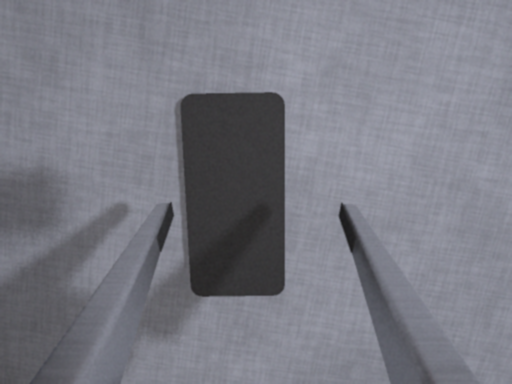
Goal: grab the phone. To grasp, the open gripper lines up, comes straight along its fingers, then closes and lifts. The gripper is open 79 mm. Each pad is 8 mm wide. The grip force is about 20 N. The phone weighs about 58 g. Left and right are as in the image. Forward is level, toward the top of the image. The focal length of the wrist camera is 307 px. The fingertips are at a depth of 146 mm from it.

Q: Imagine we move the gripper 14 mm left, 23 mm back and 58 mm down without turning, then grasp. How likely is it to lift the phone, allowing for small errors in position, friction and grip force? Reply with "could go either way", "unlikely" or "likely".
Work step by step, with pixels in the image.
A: Open fingertips: [176, 222] and [294, 223]
Their height above the table: 7 mm
Way in: clear.
The fingers overlap it by 3 mm from their tips.
Width at the pads: 65 mm
Once gripped, the pads press on it head-on.
Weight: about 58 g
Center of mass: [235, 199]
The pads can hold that.
Answer: likely

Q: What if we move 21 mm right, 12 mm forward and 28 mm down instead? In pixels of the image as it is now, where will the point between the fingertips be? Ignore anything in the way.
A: [294, 177]

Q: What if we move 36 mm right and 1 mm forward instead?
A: [332, 206]
